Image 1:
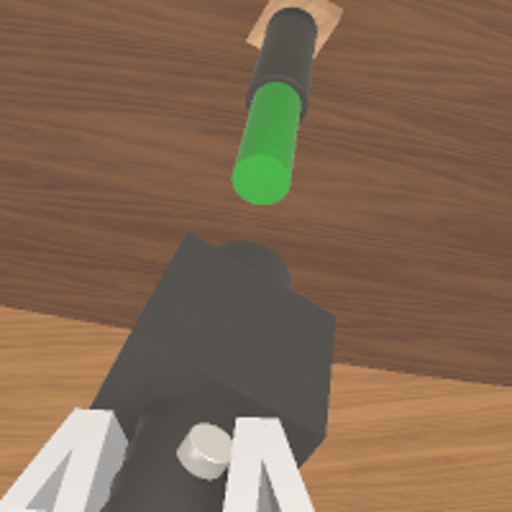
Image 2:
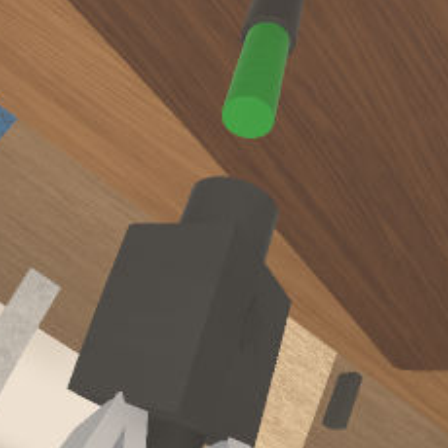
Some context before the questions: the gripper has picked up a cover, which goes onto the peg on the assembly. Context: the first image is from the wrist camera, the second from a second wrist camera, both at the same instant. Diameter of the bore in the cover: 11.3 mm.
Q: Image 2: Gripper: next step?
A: Swing the cover's tail end 4° right and 11° towards the camera, pivoting on its leading end. Move the cover 1.4 mm left and 2.5 mm away from the camera. Then guide it straight on.
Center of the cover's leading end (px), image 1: [244, 284]
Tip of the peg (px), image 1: [261, 180]
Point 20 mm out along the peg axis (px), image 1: [248, 243]
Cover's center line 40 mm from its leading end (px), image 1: [189, 449]
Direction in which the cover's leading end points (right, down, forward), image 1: [0.08, -0.42, 0.90]
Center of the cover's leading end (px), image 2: [234, 202]
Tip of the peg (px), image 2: [247, 117]
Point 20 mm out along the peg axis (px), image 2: [231, 183]
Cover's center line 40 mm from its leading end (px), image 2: [161, 434]
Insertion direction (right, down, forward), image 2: [0.14, -0.82, 0.56]
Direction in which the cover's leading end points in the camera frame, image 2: [0.25, -0.89, 0.39]
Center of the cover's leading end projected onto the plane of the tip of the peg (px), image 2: [256, 109]
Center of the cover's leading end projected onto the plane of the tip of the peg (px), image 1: [261, 193]
